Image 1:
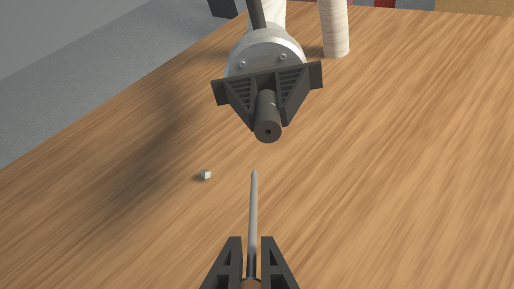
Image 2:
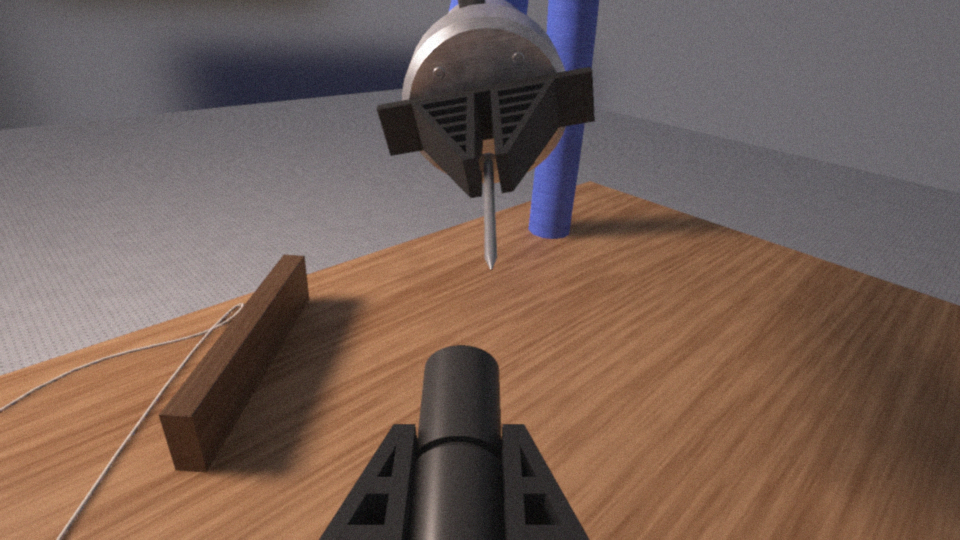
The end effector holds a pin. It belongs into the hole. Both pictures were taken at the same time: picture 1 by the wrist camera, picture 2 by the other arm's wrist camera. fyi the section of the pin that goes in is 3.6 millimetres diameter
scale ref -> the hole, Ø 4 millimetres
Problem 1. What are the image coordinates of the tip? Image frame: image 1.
(254, 167)
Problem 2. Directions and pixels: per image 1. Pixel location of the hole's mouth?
(267, 132)
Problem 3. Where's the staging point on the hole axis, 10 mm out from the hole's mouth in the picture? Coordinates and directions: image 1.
(268, 141)
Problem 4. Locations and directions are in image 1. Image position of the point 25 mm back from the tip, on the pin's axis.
(253, 203)
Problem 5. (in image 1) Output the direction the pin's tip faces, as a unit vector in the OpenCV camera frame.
[0.02, -0.57, 0.82]
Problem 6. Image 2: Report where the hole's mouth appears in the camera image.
(461, 370)
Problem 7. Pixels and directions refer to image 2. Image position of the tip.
(491, 269)
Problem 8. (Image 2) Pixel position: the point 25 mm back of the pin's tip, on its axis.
(489, 219)
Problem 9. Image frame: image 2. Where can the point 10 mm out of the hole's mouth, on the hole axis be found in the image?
(463, 339)
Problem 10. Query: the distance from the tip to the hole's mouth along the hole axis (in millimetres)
35.2
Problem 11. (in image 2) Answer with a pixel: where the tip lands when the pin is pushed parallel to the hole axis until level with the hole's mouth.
(493, 366)
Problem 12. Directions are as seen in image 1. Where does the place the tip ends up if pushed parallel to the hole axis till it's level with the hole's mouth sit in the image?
(256, 132)
